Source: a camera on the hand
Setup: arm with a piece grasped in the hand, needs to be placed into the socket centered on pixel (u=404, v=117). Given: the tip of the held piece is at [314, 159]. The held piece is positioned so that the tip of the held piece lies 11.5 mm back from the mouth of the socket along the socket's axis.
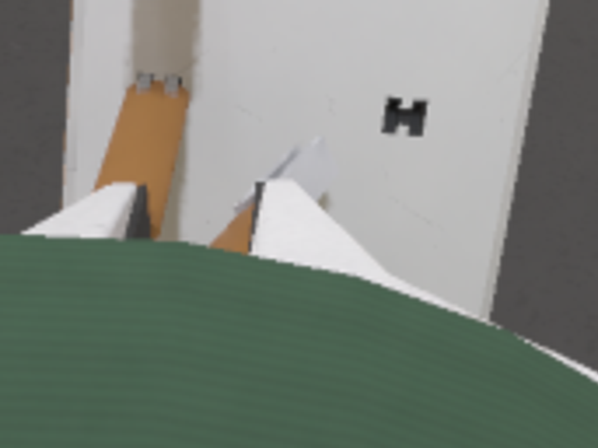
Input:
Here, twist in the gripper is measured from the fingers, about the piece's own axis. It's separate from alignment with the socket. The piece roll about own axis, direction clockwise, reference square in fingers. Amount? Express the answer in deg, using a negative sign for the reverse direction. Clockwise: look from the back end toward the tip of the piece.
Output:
-25
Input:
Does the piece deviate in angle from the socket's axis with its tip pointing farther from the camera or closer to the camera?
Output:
farther
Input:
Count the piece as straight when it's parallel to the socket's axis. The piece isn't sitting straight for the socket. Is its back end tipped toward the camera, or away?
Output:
Toward
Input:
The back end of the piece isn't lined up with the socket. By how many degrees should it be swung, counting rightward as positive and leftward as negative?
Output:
+17°
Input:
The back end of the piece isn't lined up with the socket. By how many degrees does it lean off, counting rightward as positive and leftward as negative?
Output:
-17°
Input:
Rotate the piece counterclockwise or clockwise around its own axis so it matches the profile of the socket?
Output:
clockwise
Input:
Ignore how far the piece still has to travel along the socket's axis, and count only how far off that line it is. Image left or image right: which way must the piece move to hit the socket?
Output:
Image right
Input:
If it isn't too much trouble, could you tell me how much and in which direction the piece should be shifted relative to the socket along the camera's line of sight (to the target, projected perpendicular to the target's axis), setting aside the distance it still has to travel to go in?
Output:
1.6 mm away from the camera
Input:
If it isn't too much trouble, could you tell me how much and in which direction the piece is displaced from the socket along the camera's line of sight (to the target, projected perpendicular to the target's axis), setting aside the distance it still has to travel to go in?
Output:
1.6 mm toward the camera
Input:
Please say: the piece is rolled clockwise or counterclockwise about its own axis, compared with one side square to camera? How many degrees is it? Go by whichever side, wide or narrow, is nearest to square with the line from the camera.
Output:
clockwise, 26 degrees
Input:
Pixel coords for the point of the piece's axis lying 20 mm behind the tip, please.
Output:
[248, 236]
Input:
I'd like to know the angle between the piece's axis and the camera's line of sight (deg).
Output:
28 degrees
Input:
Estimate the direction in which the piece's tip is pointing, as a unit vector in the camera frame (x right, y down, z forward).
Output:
[0.24, -0.17, 0.96]
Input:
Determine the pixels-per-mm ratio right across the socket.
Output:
8.4
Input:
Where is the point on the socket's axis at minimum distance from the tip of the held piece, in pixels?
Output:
[409, 168]
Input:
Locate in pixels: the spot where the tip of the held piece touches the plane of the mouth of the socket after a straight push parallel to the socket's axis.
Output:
[316, 108]
